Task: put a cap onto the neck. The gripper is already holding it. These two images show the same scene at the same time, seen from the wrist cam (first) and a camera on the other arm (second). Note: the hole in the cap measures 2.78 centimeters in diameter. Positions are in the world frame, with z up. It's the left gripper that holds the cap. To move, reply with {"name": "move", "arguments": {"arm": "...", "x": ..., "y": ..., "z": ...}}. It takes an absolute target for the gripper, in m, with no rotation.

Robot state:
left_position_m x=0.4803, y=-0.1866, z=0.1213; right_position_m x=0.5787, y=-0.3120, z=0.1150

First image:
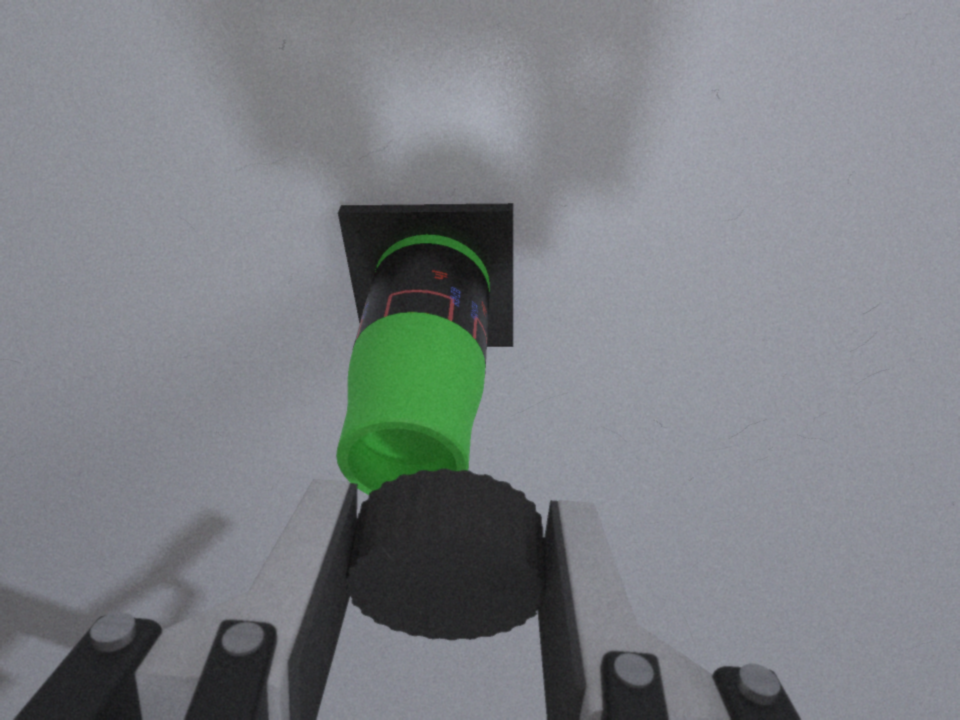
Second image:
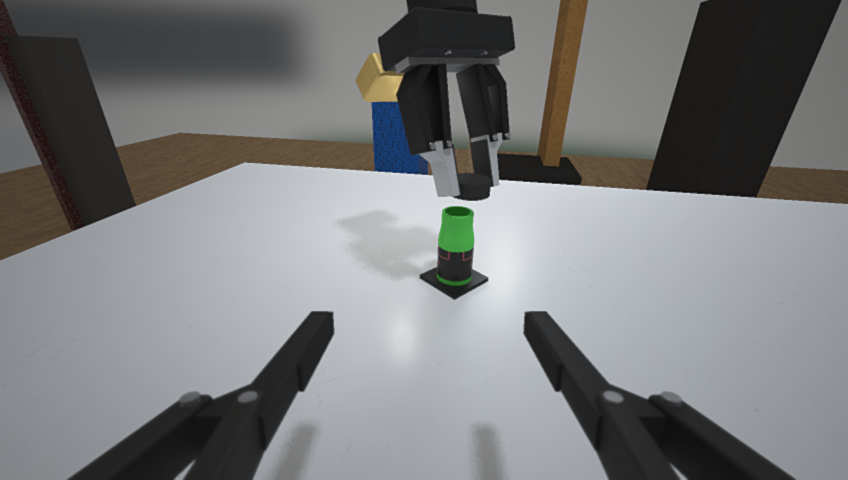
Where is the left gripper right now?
x=0.4803, y=-0.1866, z=0.1213
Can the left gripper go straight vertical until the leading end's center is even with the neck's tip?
{"name": "move", "arguments": {"arm": "left", "x": 0.4803, "y": -0.1866, "z": 0.1083}}
